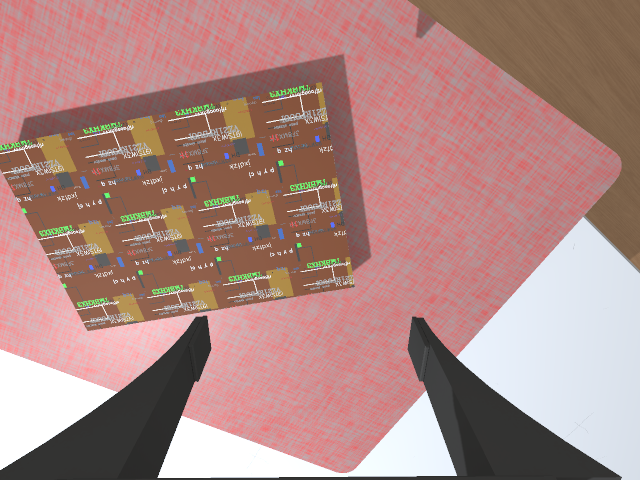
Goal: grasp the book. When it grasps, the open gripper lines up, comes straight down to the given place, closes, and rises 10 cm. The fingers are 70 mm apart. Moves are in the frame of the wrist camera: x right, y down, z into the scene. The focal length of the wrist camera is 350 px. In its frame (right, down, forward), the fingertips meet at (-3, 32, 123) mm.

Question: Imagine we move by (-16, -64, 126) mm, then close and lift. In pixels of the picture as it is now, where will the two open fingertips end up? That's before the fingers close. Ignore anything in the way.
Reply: (243, 194) and (341, 195)

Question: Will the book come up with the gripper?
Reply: No.

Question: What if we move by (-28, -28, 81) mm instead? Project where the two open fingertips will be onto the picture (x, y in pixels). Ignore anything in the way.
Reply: (204, 247) and (325, 248)

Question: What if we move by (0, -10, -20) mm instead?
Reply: (187, 317) and (427, 318)

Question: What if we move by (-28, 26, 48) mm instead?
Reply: (183, 359) and (328, 359)

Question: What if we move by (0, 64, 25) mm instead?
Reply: (228, 470) and (394, 469)

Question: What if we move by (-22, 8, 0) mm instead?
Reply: (145, 356) and (346, 356)

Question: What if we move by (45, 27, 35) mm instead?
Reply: (335, 372) and (490, 372)

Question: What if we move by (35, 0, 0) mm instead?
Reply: (310, 331) and (509, 332)
